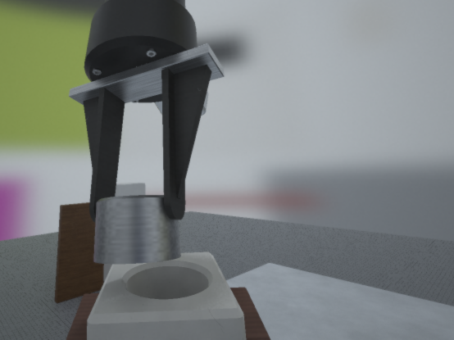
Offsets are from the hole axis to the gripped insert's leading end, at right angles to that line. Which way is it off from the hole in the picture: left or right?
Left
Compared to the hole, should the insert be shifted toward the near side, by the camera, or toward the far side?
Toward the far side, 10.2 mm.
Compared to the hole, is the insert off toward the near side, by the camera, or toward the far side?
Toward the near side, 10.2 mm.
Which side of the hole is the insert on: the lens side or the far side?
the lens side
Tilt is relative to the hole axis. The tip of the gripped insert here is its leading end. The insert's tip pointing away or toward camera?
toward
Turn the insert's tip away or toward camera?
away
